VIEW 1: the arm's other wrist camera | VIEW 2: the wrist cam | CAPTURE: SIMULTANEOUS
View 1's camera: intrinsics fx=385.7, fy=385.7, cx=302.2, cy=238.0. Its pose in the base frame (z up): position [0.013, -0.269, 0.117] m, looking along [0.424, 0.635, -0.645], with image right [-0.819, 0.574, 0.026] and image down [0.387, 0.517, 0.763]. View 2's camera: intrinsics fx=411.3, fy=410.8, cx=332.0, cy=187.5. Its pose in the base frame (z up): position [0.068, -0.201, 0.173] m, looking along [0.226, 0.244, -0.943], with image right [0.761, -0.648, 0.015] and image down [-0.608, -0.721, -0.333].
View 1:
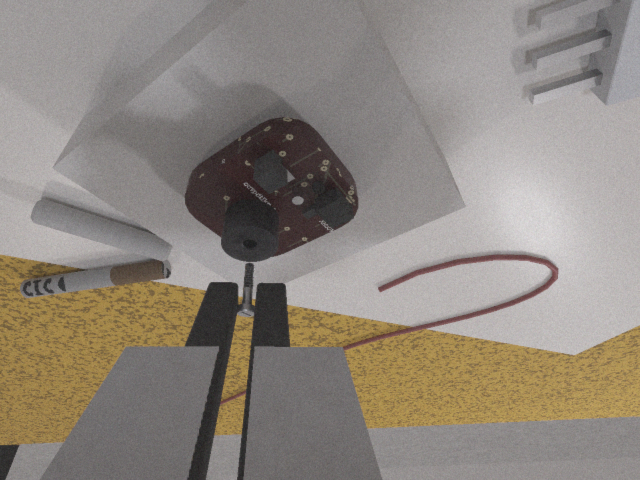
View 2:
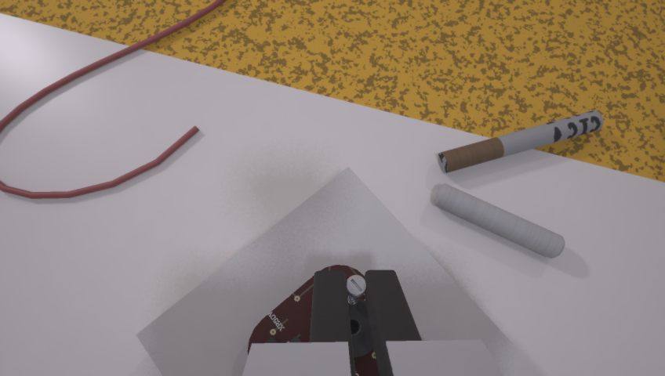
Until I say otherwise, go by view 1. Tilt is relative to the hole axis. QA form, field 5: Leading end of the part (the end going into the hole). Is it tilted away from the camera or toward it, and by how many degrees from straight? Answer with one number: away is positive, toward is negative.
-9°
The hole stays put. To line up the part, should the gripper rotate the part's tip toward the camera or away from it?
Rotate the tip 9° away from the camera.
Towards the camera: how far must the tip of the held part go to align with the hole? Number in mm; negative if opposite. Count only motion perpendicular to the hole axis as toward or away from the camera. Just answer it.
8
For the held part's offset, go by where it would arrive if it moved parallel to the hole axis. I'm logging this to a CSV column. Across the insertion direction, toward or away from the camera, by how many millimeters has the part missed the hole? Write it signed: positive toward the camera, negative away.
-8
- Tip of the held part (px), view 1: (250, 264)
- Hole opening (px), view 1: (249, 245)
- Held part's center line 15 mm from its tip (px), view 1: (246, 311)
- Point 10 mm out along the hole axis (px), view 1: (247, 272)
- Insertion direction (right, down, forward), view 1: [-0.03, -0.76, 0.65]
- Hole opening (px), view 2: (352, 326)
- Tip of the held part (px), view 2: (352, 299)
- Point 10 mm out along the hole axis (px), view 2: (355, 326)
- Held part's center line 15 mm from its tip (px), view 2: (356, 285)
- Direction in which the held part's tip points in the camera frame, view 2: [-0.02, 0.48, 0.88]
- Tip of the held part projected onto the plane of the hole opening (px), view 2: (352, 300)
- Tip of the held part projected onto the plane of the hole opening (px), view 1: (250, 260)
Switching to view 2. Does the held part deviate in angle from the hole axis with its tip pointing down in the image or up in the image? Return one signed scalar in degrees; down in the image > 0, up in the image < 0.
9
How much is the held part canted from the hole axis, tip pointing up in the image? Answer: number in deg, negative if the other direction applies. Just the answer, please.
-9
